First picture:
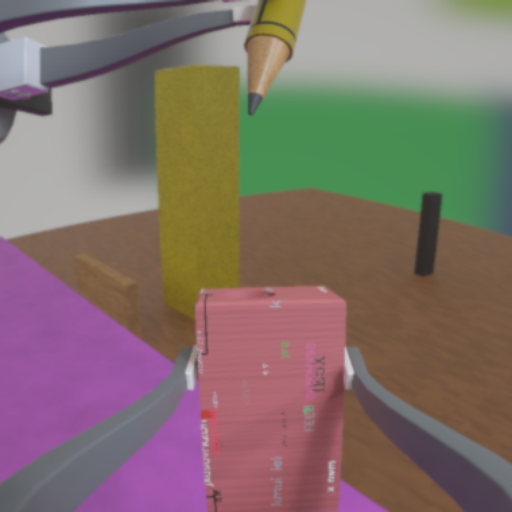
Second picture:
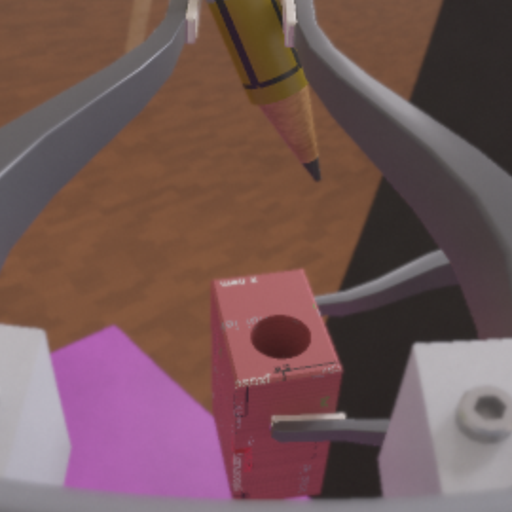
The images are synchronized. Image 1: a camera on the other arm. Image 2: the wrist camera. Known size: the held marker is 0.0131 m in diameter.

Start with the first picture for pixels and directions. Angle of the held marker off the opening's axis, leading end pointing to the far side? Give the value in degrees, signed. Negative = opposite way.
-22
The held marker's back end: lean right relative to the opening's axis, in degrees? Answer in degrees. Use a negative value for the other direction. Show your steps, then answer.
Leading end at x=250, y=114
30 mm back along its center line: x=274, y=28
If it were straight, that would be at x=249, y=3
The difference has a component of 25.9 px right
At about 3.87 px/mm, that's 25.9 / 3.87 = 6.7 mm
Its back end leans asin(6.7 / 30) = 13° that way, so its leading end points left
Final answer: 13
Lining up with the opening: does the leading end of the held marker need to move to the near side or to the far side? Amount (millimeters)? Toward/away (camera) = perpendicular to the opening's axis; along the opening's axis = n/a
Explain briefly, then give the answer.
The first picture: leading end at x=250, y=114, opening at x=247, y=294
The second picture: leading end at x=318, y=180, opening at x=280, y=336
Let g be the gap along the axis, d the offset away from the first picture's camera, and s the offset to the right in the first picture
s ≈ 1.4 mm
In the first picture it looks 44.7 mm out along the axis: 0.99 g + 0.15 d = 44.7
In the second picture it looks 5.5 mm across the axis (right is positive): -0.97 d - 0.23 s = 5.5
Solving: g = 46.1 mm, d = -6.0 mm
Final answer: 6.0 mm to the far side
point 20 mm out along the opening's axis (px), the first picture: x=246, y=217
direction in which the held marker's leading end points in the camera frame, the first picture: [-0.20, 0.97, -0.11]
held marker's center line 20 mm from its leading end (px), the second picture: x=283, y=96
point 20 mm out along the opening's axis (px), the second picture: x=285, y=278
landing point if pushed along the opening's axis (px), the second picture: x=303, y=329
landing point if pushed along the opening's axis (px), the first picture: x=253, y=297
